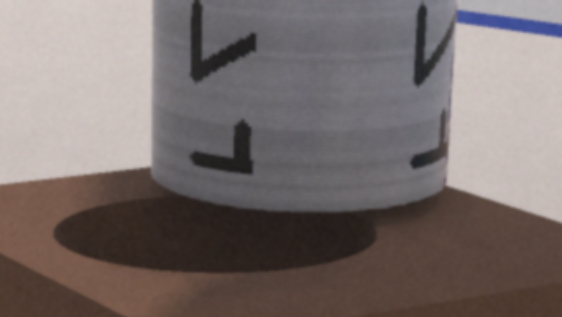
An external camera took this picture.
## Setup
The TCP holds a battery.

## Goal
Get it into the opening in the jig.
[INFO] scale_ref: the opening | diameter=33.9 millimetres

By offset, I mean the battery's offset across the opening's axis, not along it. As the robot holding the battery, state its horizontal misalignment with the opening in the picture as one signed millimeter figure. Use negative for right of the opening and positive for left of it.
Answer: -9 mm
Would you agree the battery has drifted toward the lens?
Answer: No
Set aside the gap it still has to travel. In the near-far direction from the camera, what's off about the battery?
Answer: It's too far from the camera.
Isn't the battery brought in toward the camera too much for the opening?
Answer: No
